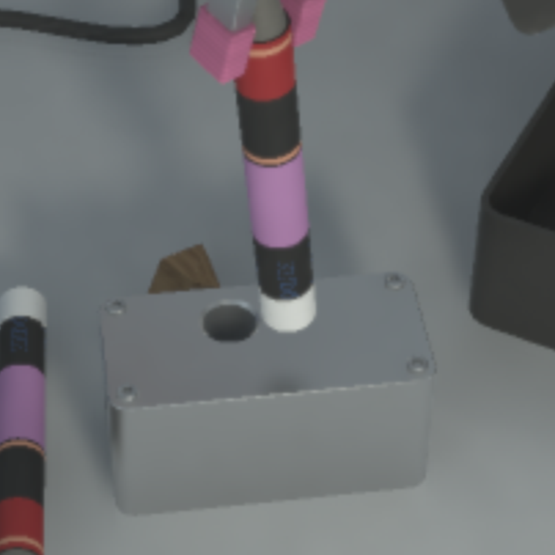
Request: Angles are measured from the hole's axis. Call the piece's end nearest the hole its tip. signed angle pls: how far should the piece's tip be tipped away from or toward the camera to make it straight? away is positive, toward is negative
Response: -5°
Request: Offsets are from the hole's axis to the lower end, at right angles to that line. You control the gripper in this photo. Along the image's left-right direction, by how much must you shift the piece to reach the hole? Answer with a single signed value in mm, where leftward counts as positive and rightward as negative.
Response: +16.9 mm
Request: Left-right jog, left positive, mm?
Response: 16.9 mm
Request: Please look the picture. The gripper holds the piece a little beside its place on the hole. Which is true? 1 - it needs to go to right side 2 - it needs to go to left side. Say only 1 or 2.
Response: 2
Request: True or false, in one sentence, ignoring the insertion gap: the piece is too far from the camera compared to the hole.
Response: False, it is not too far from the camera.
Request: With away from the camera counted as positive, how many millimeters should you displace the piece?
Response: 13.4 mm
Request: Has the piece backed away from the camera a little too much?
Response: No
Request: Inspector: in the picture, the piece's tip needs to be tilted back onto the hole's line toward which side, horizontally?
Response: Left
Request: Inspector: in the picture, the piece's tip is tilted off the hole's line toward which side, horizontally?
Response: Right
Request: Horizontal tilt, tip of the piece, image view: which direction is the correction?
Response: Left
